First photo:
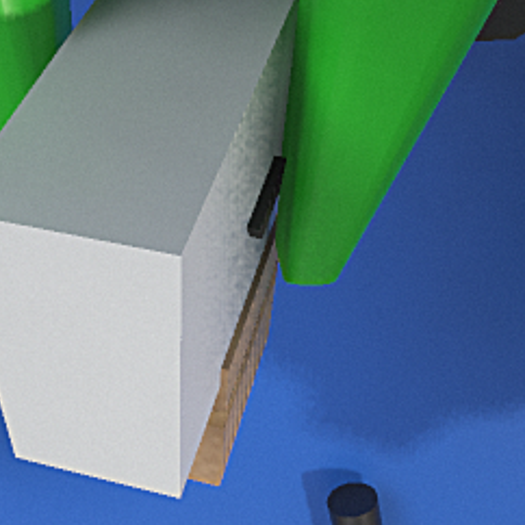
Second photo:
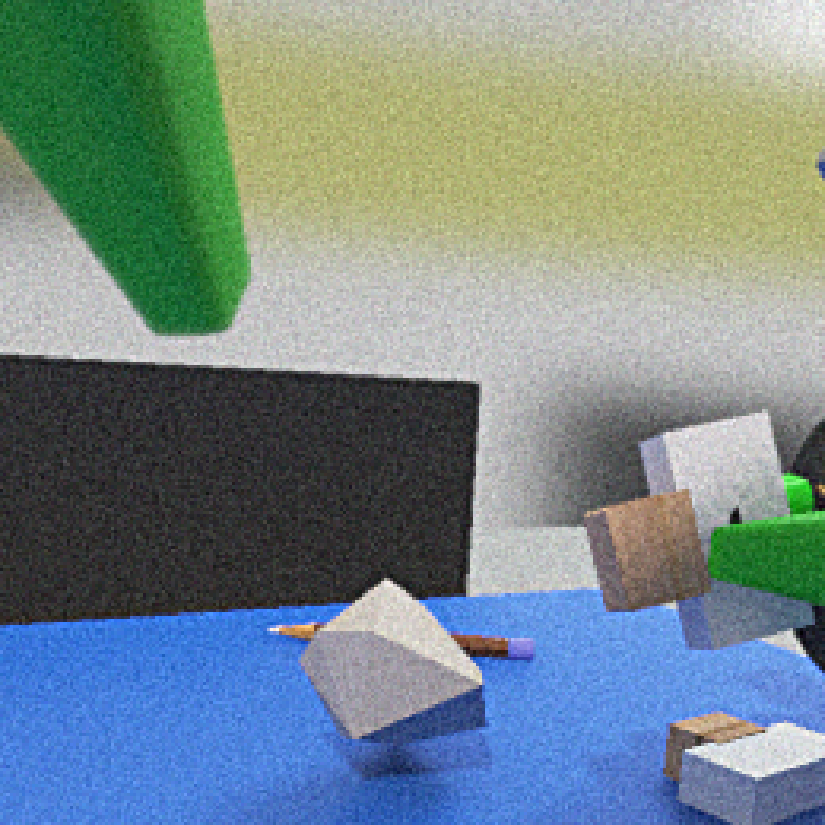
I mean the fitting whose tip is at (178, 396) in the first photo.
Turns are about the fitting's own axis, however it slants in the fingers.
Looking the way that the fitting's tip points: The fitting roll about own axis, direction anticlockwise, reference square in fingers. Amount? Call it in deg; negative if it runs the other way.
-17
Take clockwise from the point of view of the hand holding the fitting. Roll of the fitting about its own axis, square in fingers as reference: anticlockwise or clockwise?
Clockwise
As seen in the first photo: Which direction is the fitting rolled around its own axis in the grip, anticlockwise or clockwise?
Clockwise
